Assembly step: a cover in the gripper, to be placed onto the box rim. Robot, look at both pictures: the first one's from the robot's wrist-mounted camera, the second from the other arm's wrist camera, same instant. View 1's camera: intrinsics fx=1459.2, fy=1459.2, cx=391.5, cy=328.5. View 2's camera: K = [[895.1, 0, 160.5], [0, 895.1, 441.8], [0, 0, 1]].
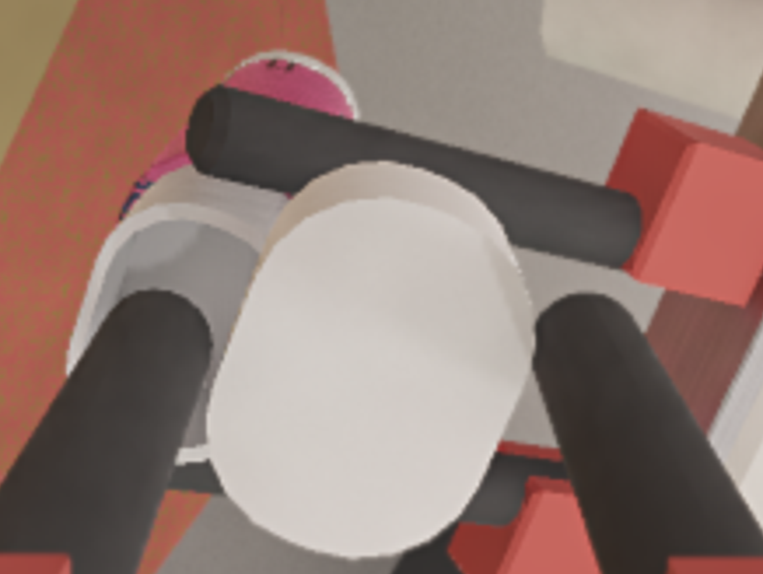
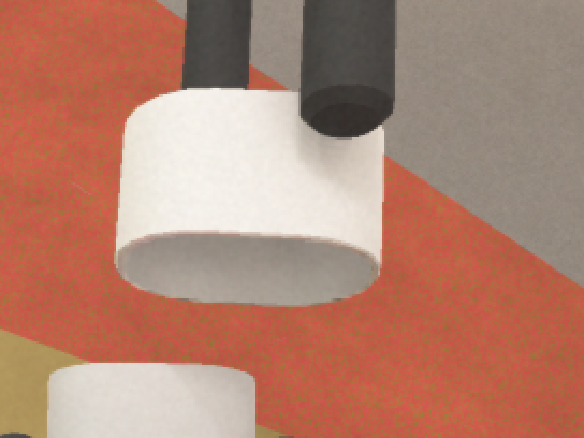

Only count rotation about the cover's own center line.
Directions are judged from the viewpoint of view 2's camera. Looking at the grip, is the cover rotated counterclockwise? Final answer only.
Yes

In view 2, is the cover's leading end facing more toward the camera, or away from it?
Toward

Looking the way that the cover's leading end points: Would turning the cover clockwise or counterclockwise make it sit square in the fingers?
Counterclockwise
